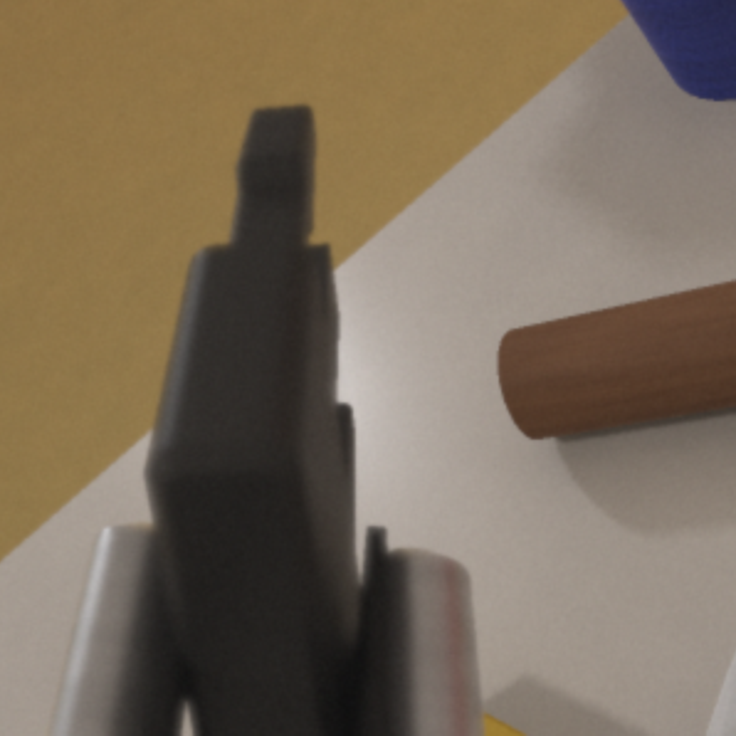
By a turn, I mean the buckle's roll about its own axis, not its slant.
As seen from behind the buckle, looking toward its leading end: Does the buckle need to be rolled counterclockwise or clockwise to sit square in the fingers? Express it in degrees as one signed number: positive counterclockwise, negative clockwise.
-11
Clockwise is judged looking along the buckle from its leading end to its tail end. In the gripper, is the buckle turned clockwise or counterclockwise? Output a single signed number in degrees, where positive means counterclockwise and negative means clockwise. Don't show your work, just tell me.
-11
